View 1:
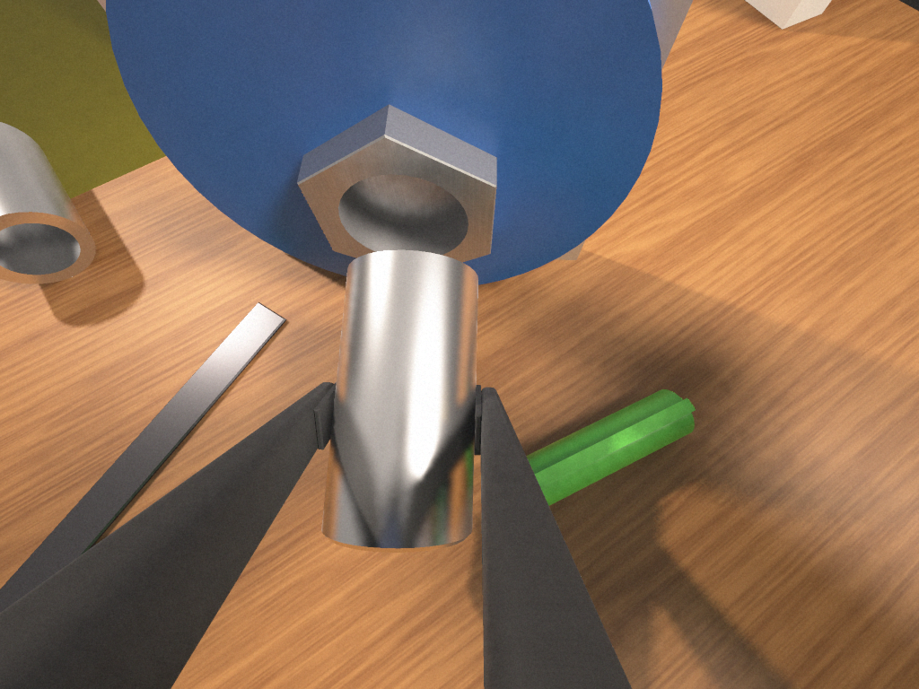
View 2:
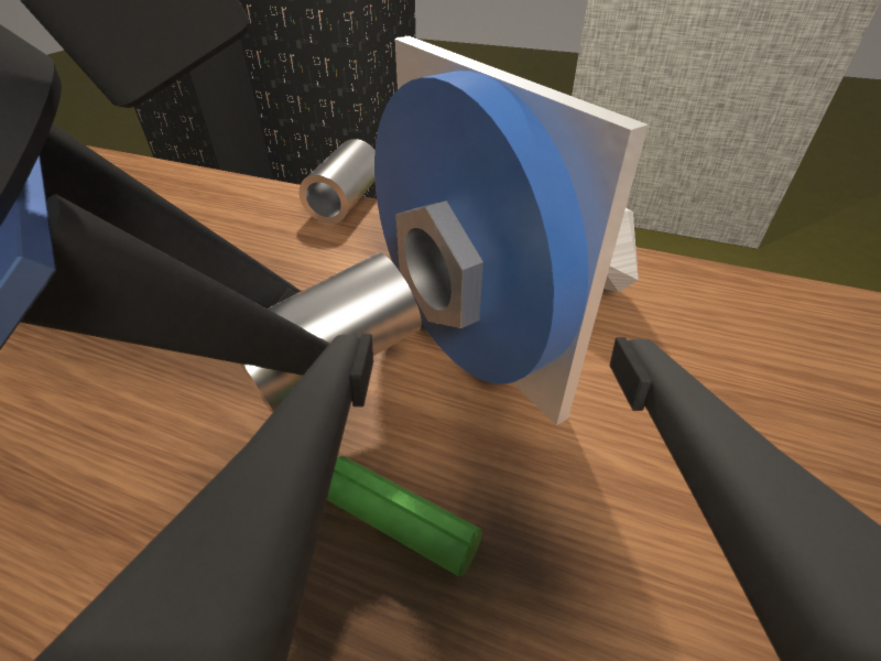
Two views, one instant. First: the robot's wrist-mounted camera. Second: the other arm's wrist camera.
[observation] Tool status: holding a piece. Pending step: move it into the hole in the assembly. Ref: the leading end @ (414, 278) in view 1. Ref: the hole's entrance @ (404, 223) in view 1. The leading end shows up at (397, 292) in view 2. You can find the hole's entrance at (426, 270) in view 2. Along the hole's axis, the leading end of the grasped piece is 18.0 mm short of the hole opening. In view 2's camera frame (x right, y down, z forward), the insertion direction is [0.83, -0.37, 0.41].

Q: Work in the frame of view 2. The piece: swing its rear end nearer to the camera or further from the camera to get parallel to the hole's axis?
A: Nearer
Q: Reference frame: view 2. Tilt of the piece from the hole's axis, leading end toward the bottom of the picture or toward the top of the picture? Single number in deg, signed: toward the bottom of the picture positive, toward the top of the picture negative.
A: -7
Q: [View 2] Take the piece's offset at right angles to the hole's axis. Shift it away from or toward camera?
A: Away
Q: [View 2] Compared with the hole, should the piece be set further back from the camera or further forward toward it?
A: Further back
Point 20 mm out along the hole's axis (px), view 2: (388, 284)
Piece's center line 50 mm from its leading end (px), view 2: (294, 347)
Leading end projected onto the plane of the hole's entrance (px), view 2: (431, 279)
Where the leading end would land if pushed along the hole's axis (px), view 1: (418, 229)
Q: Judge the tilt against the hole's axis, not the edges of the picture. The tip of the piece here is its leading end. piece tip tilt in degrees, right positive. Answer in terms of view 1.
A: -2
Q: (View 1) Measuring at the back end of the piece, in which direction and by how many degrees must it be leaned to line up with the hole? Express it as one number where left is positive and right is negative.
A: +2°
